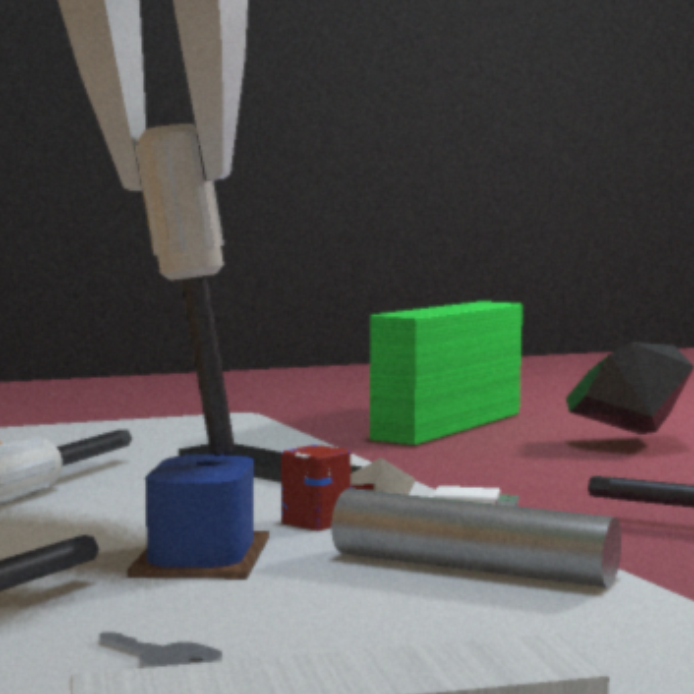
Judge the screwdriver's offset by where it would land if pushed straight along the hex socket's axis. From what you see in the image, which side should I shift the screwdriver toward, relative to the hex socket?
The left

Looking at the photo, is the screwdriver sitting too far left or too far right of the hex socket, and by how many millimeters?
Too far right, 6 mm

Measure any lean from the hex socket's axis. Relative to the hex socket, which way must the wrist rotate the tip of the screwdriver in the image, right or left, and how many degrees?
Left, 9 degrees

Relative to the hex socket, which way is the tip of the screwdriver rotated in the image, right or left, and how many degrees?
Right, 9 degrees
